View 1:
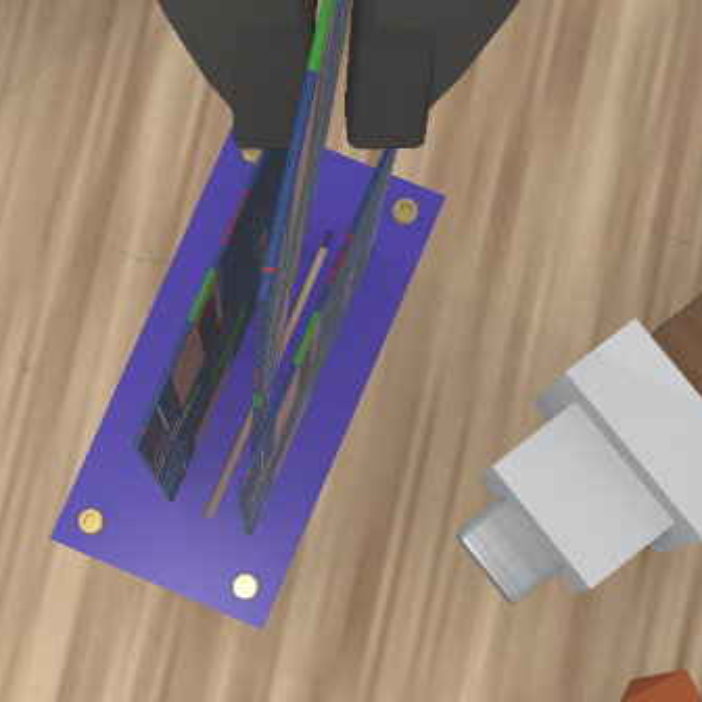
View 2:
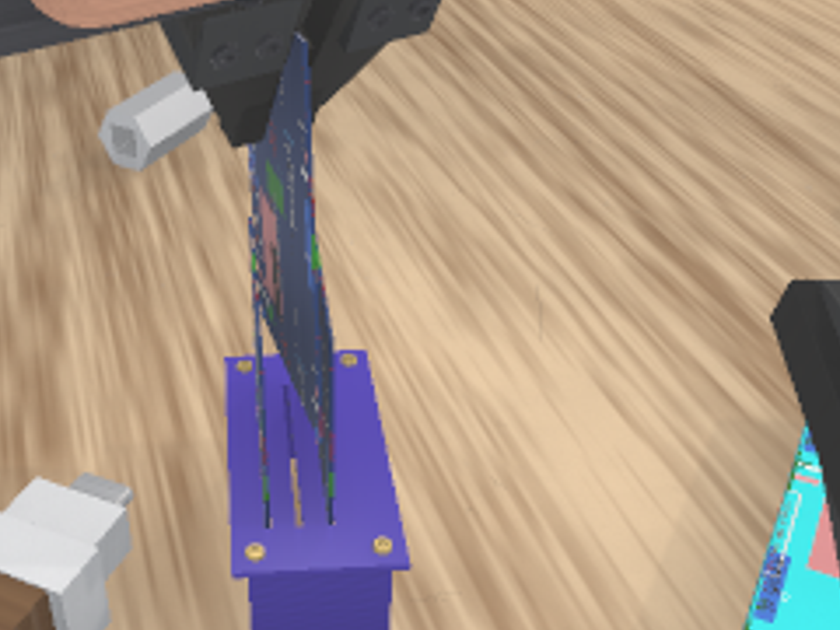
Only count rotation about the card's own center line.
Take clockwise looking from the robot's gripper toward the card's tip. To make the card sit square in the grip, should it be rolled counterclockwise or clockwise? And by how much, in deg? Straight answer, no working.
Counterclockwise, 12°

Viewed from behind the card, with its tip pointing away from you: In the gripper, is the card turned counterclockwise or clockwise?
Clockwise

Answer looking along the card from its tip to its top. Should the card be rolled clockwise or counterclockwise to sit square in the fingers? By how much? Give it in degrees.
Clockwise, 12°
